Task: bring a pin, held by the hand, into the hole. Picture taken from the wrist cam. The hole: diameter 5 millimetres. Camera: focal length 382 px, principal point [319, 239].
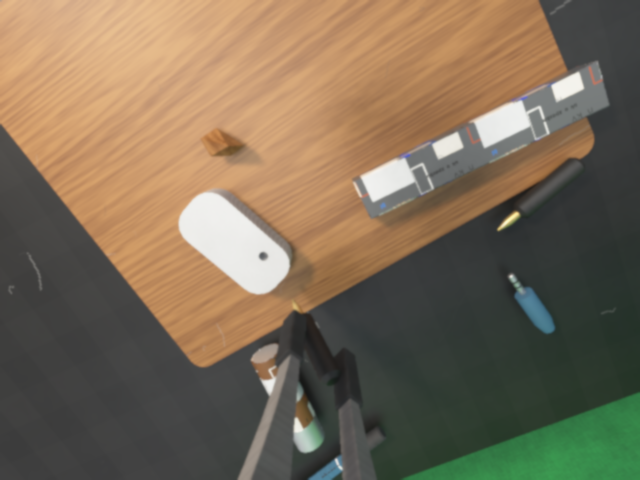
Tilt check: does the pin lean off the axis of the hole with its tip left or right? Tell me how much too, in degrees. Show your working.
Tip at [292, 299]
50 mm back along its center line: [332, 380]
If it were straight, that would be at [282, 352]
The difference has a component of 60.6 px right
At about 2.41 px/mm, that's 60.6 / 2.41 = 25.1 mm
Its tail end leans asin(25.1 / 50) = 30° that way, so its tip points left
Answer: left, 30 deg
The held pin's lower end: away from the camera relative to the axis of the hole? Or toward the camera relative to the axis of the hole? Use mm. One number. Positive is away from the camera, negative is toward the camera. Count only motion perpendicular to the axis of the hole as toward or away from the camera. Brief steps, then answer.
Tip at [292, 299], hole at [263, 256]
Gap along the axis ≈ 1.8 mm
Pushed straight in, it lands at [292, 297]
Its miss has a component of 31.0 px away from the camera
Scale that way ≈ 1.8 px/mm
Offset = 31.0 / 1.8 = 17.2 mm
Answer: 17.2
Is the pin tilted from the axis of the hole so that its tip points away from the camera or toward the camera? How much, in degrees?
toward, 15 deg
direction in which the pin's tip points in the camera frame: [-0.40, -0.59, 0.71]
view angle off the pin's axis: 51 deg
